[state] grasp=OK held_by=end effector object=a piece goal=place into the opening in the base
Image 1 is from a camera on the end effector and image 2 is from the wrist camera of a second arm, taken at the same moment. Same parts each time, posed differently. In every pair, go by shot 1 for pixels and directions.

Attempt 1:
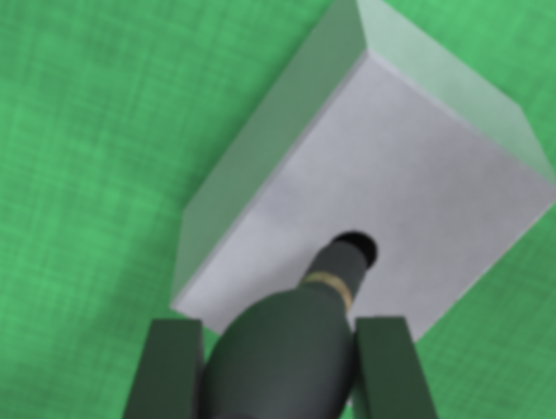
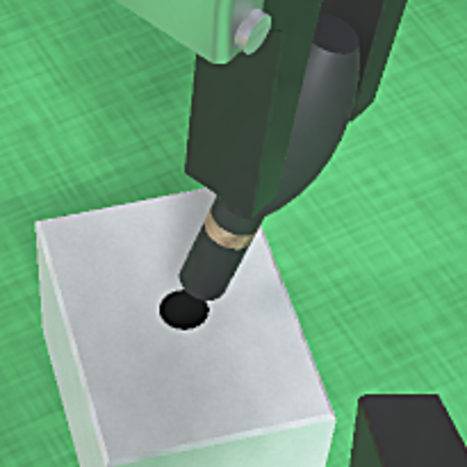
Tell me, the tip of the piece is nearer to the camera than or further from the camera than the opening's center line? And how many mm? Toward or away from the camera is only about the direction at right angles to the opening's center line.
1.9 mm nearer

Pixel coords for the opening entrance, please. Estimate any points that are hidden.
[352, 253]

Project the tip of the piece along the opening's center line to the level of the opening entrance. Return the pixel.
[337, 245]

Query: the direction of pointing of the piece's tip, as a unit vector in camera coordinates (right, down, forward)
[0.26, -0.48, 0.84]

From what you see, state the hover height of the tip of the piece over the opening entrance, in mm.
6.2

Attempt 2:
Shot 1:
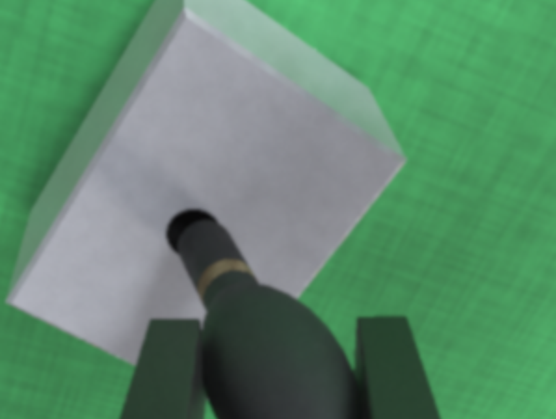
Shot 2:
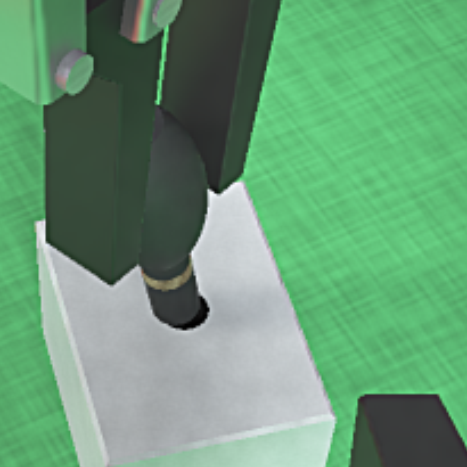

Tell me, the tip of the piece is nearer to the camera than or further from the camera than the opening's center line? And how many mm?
0.6 mm further

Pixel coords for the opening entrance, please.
[193, 234]

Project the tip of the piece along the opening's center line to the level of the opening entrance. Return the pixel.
[203, 237]

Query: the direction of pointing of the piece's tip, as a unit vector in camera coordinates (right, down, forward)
[-0.31, -0.57, 0.76]

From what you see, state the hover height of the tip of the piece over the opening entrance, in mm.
2.2

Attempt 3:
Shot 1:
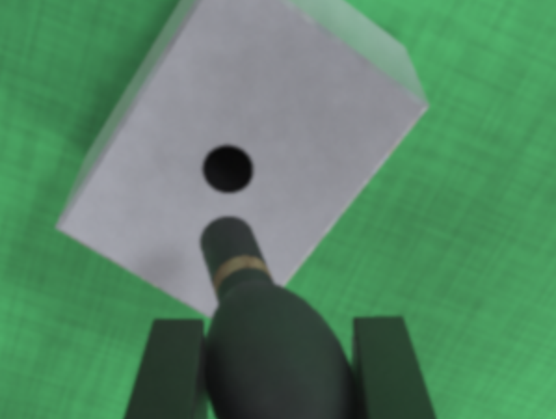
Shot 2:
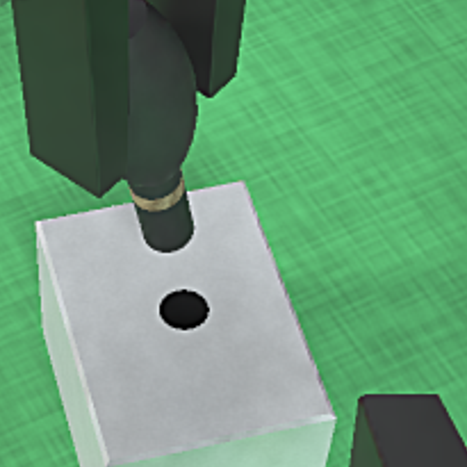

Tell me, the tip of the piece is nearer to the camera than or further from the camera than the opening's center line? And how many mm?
3.7 mm further

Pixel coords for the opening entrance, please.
[228, 169]

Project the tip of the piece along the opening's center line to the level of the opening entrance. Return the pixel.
[230, 191]

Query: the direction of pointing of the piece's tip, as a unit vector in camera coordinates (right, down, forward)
[-0.22, -0.60, 0.77]

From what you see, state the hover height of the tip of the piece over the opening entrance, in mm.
17.0
